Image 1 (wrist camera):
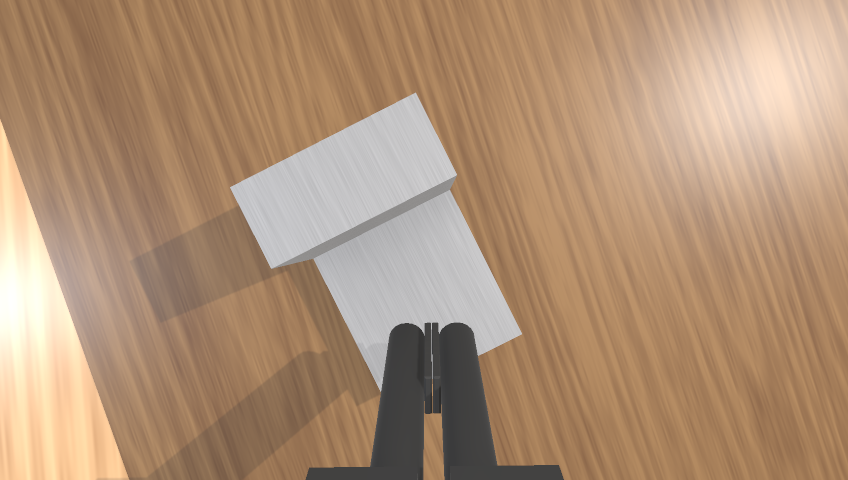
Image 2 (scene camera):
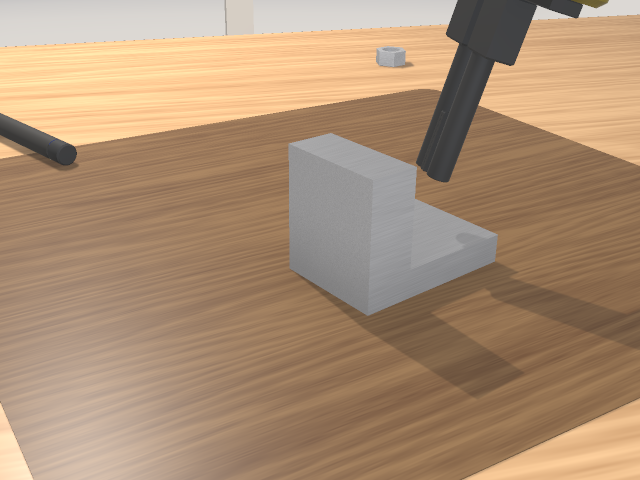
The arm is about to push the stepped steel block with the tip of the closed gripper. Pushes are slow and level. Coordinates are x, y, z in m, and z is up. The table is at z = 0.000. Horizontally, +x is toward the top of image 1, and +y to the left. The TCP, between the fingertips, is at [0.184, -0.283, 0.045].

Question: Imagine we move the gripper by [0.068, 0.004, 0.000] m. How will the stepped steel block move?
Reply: It slides, and turns counterclockwise by about 20° (seen from above).

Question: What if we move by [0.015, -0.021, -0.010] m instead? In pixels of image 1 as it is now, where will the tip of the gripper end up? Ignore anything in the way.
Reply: [492, 289]

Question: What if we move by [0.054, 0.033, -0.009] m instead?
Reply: [334, 174]

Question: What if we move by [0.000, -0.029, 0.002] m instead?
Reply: [521, 339]

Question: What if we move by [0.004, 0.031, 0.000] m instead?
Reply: [338, 325]
